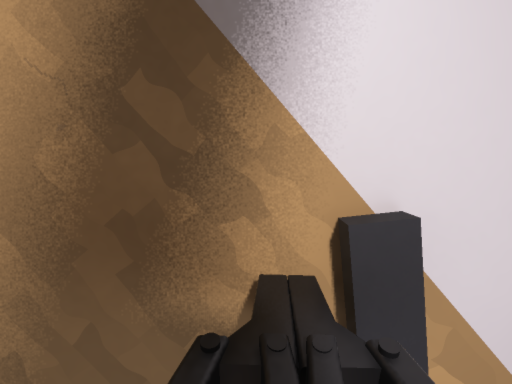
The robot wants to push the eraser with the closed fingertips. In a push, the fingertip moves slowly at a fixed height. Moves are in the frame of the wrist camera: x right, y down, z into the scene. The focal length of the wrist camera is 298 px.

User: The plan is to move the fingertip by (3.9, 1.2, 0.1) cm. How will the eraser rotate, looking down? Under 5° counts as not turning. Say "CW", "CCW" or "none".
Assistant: CCW

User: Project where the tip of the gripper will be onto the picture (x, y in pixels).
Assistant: (400, 332)

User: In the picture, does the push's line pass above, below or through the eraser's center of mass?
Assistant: Below it
